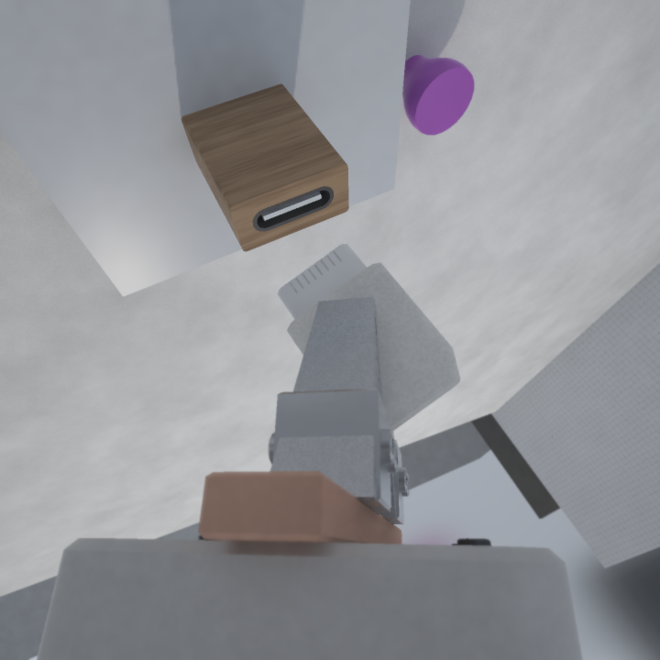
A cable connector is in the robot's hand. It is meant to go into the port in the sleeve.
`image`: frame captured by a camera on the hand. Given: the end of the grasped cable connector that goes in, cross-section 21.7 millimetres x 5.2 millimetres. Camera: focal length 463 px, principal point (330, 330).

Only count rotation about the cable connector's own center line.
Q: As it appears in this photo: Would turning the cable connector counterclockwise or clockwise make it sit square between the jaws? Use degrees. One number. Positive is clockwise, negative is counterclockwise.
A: 4
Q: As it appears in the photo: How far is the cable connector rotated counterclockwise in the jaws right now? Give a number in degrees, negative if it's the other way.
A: 4
